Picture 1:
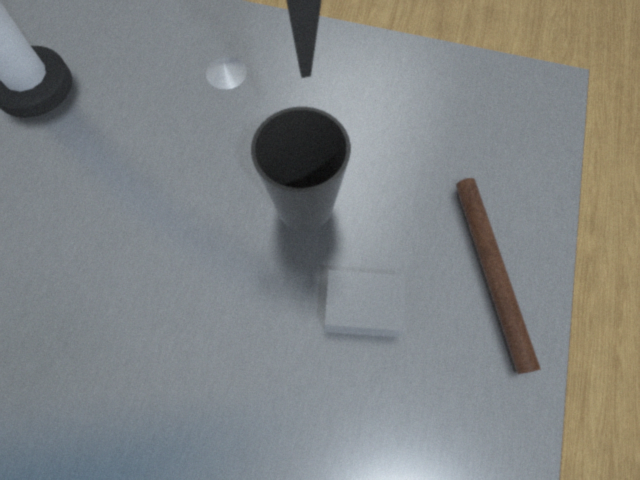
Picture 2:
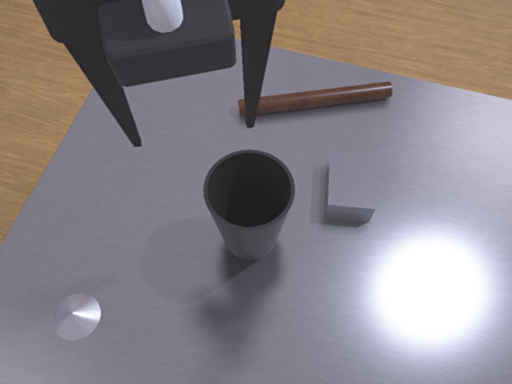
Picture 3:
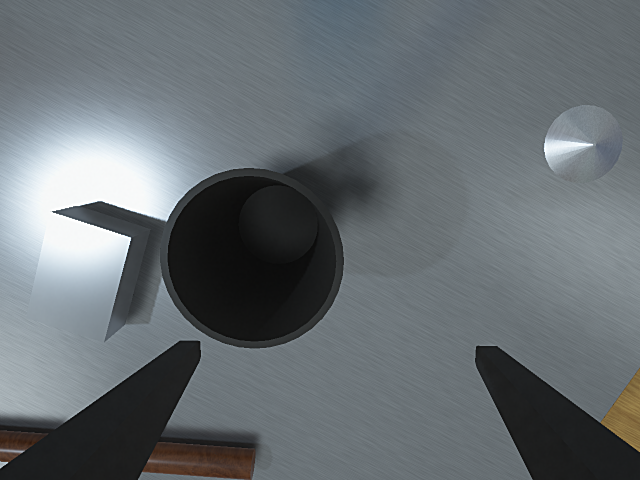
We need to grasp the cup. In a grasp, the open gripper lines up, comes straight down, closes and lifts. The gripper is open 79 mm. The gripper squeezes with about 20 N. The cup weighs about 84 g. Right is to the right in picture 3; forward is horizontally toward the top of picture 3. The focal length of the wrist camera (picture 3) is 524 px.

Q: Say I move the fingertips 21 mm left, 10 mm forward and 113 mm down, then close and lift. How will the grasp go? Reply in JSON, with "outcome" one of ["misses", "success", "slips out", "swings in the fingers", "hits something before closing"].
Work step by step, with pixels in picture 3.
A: Open fingertips: [216, 242] and [374, 244]
Their height above the table: 84 mm
Way in: clear.
The fingers overlap it by 25 mm from their tips.
Width at the pads: 6 mm
Once gripped, the pads press on it head-on.
Weight: about 84 g
Center of mass: [268, 238], 39 mm horizontally from the middle of where it's gripped
The pads can hold that.
Answer: {"outcome": "success"}
